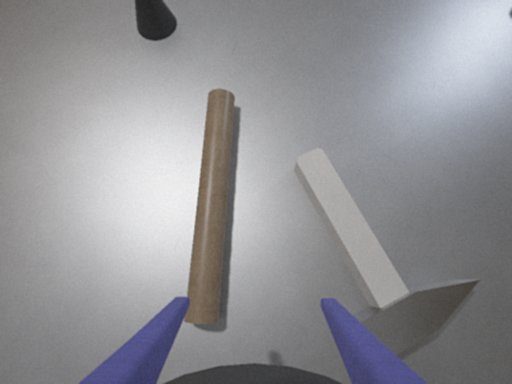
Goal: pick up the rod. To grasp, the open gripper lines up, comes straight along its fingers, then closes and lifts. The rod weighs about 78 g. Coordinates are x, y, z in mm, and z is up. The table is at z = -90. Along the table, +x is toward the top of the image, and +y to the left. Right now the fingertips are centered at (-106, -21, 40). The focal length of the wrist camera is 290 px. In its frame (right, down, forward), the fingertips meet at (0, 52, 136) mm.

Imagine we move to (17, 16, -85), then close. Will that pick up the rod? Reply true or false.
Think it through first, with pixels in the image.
Open fingertips: (187, 160) and (248, 161)
Their height above the table: 5 mm
Way in: clear.
The fingers overlap it by 25 mm from their tips.
Width at the pads: 27 mm
Once gripped, the pads press on it head-on.
Weight: about 78 g
Center of mass: (212, 196)
The pads can hold that.
Answer: true

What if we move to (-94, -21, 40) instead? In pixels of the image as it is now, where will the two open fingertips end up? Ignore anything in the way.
(191, 273) and (318, 274)

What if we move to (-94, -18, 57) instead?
(174, 275) and (319, 276)
